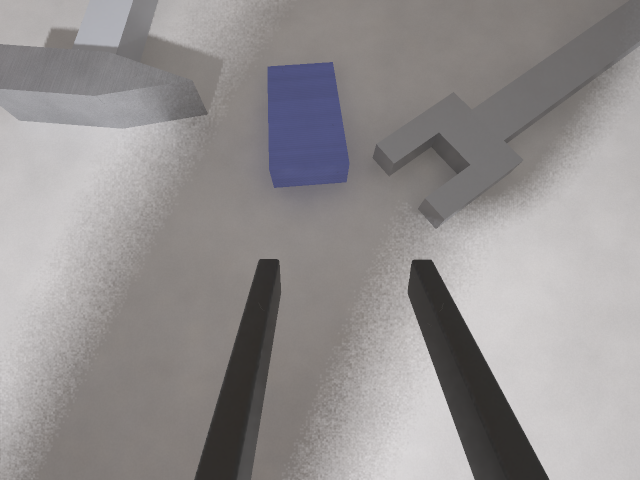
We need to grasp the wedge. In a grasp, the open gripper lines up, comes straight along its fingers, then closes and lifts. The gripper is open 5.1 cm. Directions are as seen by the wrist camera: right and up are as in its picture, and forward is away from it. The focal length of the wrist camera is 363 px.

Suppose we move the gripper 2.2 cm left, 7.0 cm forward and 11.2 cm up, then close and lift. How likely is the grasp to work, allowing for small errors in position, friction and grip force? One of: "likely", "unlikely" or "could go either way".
could go either way

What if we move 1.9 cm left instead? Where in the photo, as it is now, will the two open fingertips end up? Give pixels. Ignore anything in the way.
[232, 275] and [360, 275]

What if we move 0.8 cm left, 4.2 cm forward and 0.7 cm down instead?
[273, 281] and [373, 281]
